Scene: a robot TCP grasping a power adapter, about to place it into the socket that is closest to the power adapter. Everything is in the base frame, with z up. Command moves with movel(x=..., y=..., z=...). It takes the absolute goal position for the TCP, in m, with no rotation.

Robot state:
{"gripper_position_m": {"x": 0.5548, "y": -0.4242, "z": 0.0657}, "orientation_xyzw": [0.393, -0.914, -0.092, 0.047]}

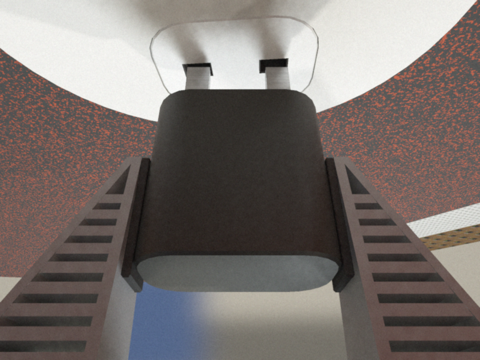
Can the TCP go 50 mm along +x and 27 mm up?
movel(x=0.6048, y=-0.4242, z=0.0927)

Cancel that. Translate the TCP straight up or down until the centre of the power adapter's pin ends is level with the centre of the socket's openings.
movel(x=0.5548, y=-0.4242, z=0.0637)
